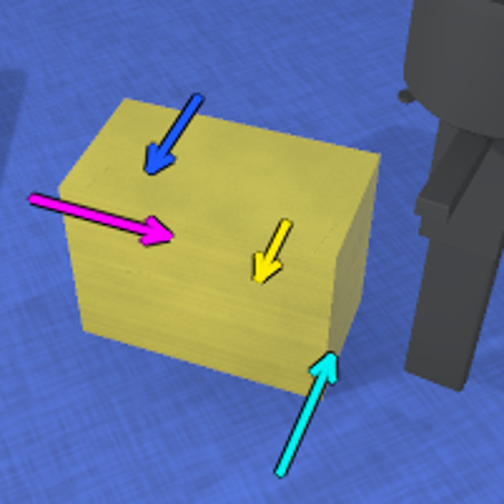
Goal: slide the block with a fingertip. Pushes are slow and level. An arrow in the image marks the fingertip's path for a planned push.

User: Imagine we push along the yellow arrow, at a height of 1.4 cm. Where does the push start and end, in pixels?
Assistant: From [286, 223] to [259, 278]

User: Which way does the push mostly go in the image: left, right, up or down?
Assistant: down

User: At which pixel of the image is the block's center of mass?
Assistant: [222, 248]

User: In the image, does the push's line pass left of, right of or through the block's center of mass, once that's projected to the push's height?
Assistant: Right of it

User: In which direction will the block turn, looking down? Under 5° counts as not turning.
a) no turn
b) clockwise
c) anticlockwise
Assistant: b
